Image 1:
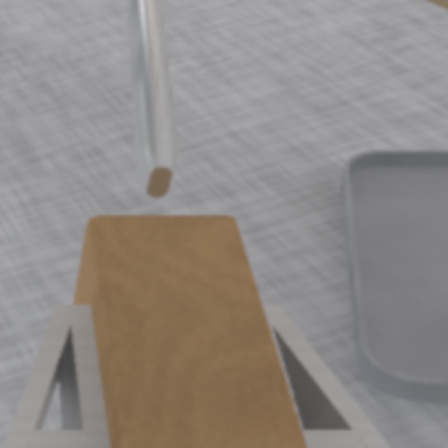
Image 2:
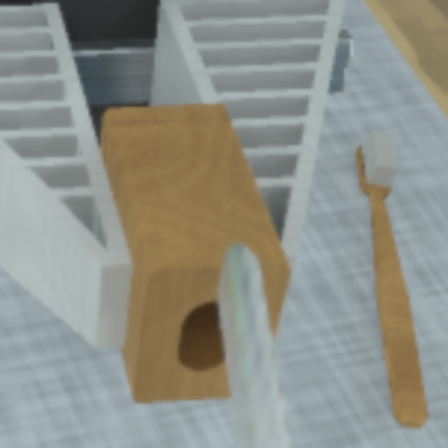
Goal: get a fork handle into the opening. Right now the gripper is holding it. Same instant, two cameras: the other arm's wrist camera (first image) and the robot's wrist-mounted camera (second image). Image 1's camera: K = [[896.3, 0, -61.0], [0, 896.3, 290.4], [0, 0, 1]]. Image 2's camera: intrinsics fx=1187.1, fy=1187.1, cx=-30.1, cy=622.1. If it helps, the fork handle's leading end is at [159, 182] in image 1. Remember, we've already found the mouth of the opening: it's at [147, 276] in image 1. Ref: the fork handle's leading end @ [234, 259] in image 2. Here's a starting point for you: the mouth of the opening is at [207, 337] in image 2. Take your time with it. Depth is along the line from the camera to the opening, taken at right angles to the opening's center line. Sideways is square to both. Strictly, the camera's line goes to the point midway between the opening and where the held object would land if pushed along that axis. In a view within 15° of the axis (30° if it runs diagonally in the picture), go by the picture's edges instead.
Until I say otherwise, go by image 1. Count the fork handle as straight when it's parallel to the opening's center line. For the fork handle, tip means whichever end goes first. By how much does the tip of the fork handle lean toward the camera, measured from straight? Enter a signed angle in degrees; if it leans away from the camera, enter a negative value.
4°

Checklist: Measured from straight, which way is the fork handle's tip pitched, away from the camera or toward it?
The tip is pitched 4° toward the camera.

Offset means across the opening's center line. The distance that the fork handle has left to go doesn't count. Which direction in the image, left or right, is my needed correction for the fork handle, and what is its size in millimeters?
Left, 4 mm

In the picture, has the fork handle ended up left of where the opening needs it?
No

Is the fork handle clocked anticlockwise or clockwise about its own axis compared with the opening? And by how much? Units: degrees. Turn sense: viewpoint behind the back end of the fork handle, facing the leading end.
1° anticlockwise

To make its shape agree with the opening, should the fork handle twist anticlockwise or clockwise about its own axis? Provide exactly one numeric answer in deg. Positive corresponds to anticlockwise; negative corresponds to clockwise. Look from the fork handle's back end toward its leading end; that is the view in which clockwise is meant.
-1

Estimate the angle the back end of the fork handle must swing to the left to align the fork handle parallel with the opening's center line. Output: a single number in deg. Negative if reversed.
+5

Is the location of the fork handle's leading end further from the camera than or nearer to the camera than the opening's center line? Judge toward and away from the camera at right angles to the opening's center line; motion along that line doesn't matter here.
nearer
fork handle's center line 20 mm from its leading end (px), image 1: [151, 94]
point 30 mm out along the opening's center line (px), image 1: [118, 138]
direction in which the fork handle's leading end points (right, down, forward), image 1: [-0.11, 0.72, -0.69]
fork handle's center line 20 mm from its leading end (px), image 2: [251, 366]
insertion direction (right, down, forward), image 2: [-0.08, -0.79, 0.61]
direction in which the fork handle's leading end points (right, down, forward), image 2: [0.03, -0.82, 0.57]
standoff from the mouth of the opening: 3 mm
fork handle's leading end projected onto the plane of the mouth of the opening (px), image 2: [230, 246]
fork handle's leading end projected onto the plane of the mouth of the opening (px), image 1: [163, 197]
